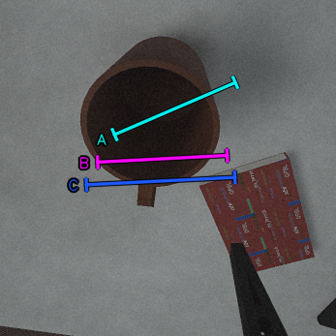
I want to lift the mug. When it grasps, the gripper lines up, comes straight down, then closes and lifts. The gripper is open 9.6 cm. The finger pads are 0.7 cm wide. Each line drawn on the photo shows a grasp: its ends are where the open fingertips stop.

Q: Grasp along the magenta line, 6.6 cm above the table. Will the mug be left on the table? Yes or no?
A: No
